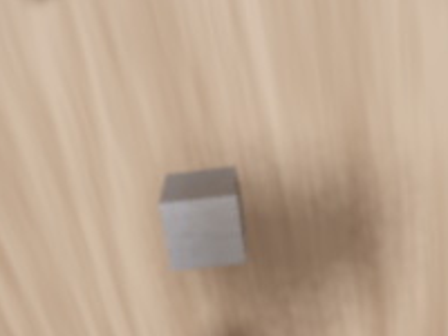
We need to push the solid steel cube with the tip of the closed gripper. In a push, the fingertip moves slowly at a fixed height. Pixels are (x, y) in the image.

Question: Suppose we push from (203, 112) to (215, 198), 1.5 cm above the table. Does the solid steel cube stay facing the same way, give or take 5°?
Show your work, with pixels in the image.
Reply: In the image, it goes mostly down.
The center of mass is at (204, 217). Projected to the push's height, it's at (204, 223).
The push's line passes right of the center of mass.
Pushing down, right of the center of mass, turns it clockwise.
Answer: No.
